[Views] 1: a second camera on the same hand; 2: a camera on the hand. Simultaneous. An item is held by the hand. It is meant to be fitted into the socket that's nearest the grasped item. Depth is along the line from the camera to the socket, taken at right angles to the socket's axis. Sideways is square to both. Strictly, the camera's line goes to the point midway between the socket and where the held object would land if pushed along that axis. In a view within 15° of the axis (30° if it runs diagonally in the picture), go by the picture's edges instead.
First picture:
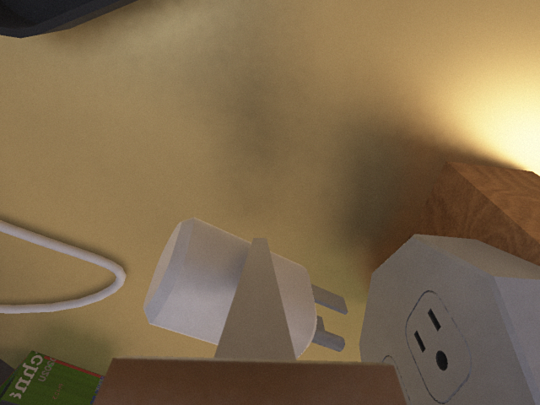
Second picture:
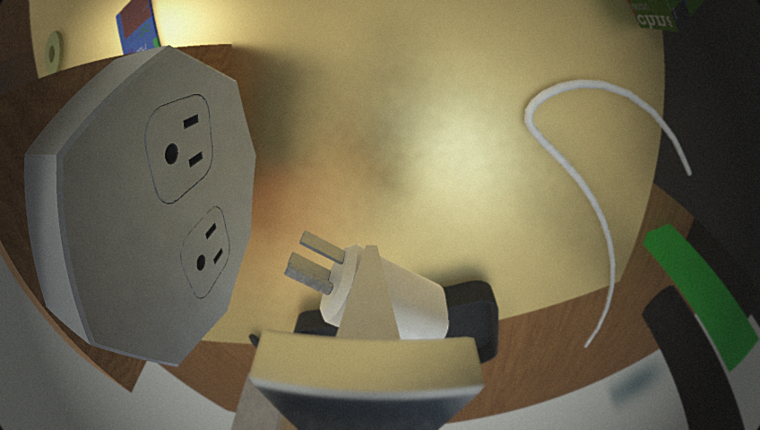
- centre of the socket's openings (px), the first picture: (433, 343)
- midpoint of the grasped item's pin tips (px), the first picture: (337, 329)
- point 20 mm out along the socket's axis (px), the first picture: (378, 341)
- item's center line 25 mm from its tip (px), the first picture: (277, 306)
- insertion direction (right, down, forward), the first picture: [0.99, 0.10, 0.11]
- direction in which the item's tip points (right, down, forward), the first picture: [0.84, 0.43, 0.33]
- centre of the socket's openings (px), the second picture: (208, 252)
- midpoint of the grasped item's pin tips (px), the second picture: (291, 256)
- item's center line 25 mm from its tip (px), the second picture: (352, 286)
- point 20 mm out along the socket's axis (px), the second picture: (254, 262)
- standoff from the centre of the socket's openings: 32.9 mm
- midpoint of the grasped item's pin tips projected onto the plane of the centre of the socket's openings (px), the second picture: (213, 241)
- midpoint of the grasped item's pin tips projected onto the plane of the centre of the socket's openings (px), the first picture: (425, 333)
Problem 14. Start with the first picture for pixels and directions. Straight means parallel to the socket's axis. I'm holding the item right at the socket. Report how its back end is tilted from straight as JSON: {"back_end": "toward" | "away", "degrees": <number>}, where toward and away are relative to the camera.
{"back_end": "toward", "degrees": 21}
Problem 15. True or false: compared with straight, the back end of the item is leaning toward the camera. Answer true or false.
true
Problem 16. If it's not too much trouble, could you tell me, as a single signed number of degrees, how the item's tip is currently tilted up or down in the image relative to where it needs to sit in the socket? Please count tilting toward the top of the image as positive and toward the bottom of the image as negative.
-13°
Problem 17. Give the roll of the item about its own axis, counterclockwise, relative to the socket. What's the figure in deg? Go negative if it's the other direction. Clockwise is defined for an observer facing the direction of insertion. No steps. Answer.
0
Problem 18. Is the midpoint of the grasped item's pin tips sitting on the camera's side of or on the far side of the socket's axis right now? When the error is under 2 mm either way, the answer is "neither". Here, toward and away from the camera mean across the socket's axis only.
far side
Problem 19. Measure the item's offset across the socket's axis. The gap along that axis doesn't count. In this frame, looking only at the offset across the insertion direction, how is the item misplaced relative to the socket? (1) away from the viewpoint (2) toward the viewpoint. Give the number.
1
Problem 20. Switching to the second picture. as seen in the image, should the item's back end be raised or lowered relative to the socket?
it should be raised.
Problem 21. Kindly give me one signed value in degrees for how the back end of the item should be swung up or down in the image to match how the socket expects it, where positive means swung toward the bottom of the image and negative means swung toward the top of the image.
-17°
